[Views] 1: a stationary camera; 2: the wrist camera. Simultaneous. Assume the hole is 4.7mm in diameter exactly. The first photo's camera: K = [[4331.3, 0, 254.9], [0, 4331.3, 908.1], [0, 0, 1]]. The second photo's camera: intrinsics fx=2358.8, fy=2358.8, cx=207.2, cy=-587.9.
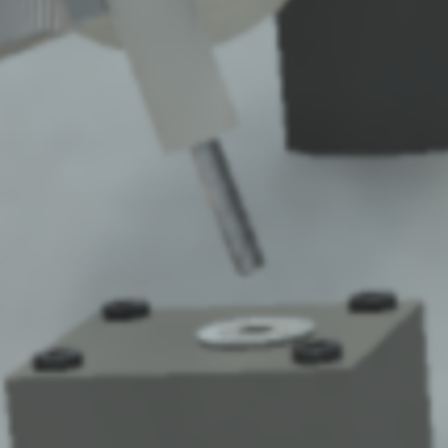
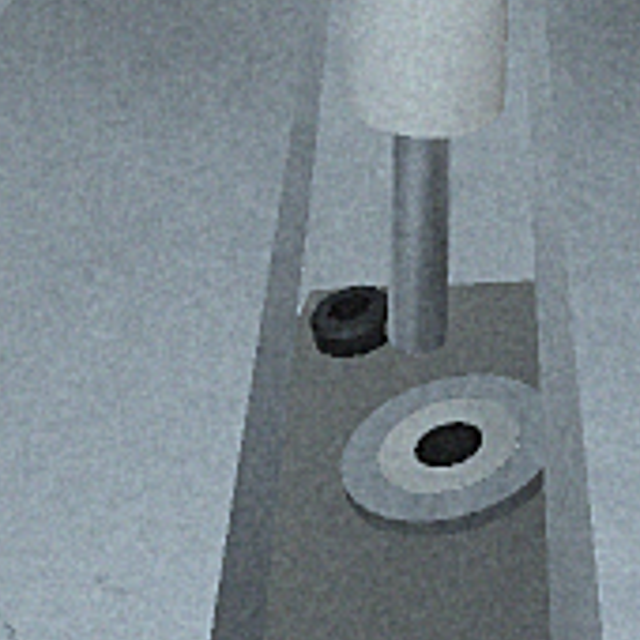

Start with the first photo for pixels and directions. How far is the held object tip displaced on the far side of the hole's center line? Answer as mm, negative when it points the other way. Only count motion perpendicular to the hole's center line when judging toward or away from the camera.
-0.5

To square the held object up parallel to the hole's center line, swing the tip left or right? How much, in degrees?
16 degrees left

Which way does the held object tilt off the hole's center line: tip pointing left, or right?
right
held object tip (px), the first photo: (253, 271)
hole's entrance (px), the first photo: (255, 329)
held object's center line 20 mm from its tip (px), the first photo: (196, 123)
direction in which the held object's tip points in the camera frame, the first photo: [0.36, 0.89, 0.28]
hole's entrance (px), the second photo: (448, 444)
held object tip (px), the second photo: (416, 342)
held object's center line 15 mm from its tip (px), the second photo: (422, 137)
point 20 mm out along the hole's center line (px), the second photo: (371, 177)
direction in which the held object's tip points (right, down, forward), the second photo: [-0.01, 0.97, 0.23]
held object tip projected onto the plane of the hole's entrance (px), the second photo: (444, 441)
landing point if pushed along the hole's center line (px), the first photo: (258, 330)
